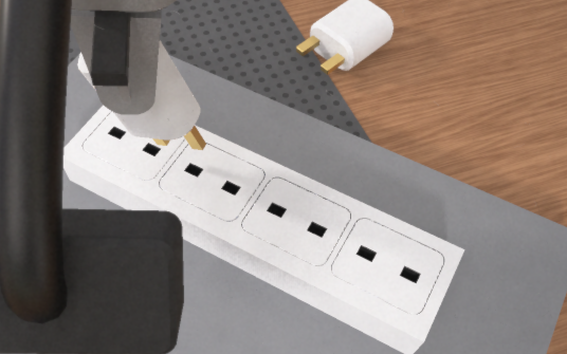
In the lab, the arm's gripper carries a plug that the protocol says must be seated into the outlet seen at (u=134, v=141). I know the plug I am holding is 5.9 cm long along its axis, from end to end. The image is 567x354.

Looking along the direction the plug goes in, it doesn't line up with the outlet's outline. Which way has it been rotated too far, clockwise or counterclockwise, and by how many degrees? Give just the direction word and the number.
counterclockwise 5

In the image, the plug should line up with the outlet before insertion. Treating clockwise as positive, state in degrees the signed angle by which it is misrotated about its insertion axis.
-5°

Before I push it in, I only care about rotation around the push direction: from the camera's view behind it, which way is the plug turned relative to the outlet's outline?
Counterclockwise

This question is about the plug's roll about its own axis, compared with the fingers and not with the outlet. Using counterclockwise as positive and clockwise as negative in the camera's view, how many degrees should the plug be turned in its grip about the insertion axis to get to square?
+27°

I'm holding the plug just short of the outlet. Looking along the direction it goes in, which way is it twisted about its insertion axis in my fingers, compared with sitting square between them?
Clockwise

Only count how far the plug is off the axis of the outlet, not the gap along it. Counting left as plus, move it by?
22.8 mm

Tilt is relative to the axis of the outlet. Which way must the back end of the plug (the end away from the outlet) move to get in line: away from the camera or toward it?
Toward it

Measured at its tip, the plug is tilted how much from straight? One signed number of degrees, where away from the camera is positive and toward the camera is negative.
-10°

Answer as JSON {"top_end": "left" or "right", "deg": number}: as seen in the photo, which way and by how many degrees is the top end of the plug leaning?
{"top_end": "left", "deg": 20}

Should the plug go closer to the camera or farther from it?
Farther

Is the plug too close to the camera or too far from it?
Too close

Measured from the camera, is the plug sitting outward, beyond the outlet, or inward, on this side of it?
Inward
